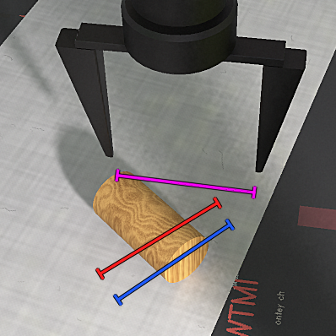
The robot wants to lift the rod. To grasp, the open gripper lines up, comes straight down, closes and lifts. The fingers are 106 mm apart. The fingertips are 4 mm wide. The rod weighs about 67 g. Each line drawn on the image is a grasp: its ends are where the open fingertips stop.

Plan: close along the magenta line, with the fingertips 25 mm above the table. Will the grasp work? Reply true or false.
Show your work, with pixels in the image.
Open fingertips: [117, 175] and [254, 192]
Way in: clear.
The fingers overlap it by 6 mm from their tips.
They only catch its edge, so the first finger pushes it aside.
Answer: false
